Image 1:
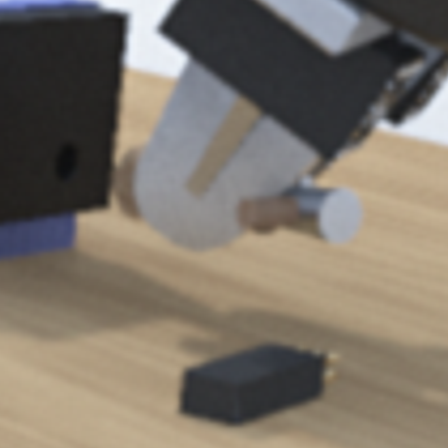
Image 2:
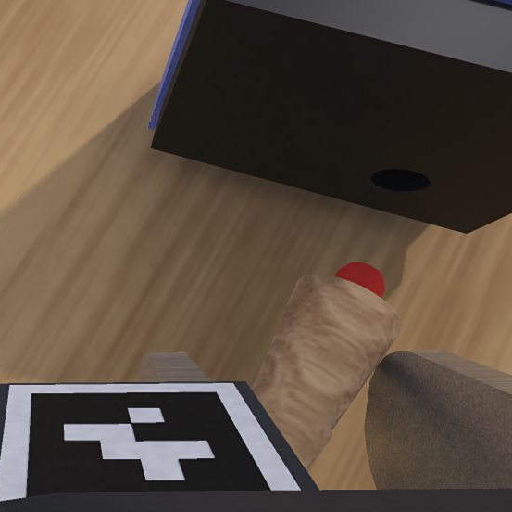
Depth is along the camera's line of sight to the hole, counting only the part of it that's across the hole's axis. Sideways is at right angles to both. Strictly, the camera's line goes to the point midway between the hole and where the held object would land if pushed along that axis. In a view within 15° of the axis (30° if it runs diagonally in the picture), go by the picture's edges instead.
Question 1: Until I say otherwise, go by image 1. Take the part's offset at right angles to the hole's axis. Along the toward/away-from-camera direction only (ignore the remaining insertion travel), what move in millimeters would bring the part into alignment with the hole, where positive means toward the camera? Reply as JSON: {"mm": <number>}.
{"mm": -2}
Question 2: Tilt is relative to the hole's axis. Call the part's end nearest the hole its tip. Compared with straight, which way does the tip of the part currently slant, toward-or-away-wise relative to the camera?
Away from the camera
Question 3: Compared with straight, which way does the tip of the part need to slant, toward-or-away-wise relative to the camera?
Toward the camera
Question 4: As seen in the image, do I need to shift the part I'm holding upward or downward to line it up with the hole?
upward
